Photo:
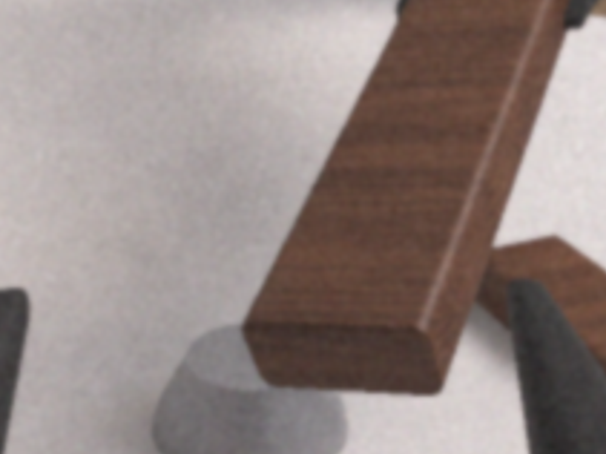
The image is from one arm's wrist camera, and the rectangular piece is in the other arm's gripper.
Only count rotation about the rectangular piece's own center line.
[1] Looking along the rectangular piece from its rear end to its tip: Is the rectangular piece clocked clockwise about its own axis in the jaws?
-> Yes
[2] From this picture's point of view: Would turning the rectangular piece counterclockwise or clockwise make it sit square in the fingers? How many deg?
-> 5.8° clockwise
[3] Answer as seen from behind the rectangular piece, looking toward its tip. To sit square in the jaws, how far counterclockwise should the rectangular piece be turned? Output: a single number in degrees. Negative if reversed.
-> +5.8
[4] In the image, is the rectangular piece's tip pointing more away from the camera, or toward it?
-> Toward
